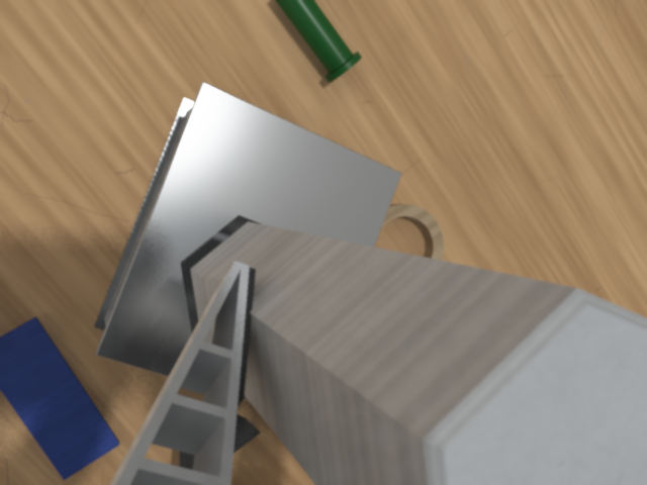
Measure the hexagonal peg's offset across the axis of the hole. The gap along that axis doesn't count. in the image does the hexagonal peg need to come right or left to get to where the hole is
left

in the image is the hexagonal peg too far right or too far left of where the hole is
too far right

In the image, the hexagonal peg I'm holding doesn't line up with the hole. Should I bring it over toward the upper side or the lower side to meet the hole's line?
upper

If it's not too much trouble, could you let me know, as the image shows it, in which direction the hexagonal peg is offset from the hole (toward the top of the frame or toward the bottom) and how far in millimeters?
Toward the bottom of the frame, 0.6 mm

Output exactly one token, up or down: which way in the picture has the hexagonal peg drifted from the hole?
down
